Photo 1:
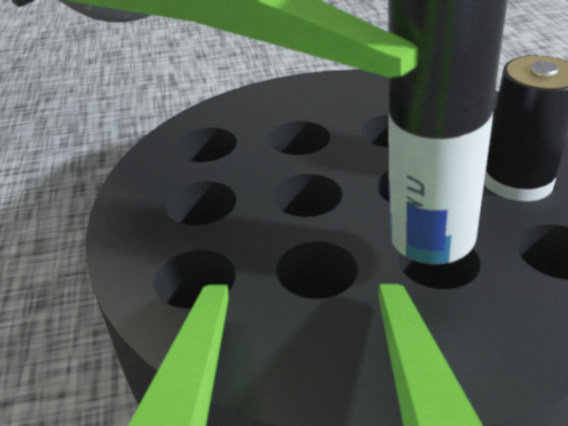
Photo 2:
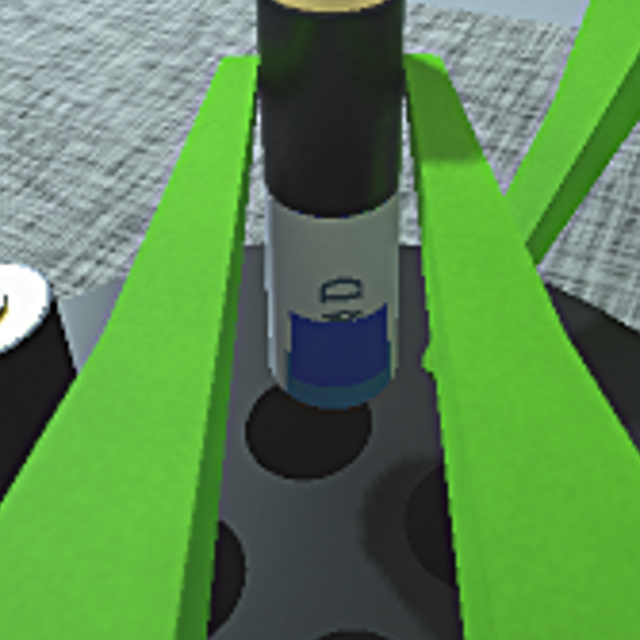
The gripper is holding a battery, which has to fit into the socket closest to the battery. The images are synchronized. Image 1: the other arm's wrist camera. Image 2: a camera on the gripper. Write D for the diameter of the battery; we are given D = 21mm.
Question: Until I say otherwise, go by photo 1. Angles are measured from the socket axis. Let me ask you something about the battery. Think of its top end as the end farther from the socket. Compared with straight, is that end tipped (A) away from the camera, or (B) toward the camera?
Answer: B

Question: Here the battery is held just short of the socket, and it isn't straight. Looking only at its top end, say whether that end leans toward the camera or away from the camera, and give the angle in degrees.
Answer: Toward the camera, 5.3°

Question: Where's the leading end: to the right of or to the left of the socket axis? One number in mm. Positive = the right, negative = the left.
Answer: -2.5

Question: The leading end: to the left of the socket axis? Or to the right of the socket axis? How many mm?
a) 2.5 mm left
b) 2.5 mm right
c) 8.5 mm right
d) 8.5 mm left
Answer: a

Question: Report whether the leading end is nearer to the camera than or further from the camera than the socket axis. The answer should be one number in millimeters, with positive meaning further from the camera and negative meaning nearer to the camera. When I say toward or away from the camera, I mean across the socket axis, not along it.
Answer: -5.3

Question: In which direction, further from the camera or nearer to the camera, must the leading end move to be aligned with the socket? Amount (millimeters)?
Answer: 5.3 mm further
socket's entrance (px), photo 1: (438, 259)
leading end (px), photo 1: (432, 233)
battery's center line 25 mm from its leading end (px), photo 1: (437, 155)
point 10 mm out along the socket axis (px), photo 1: (442, 231)
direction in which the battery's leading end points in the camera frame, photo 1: [0.12, 0.71, 0.70]
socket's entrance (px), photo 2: (308, 423)
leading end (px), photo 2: (333, 359)
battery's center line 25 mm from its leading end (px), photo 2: (332, 239)
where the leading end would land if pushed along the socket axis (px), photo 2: (341, 417)
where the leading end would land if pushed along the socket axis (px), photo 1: (426, 271)
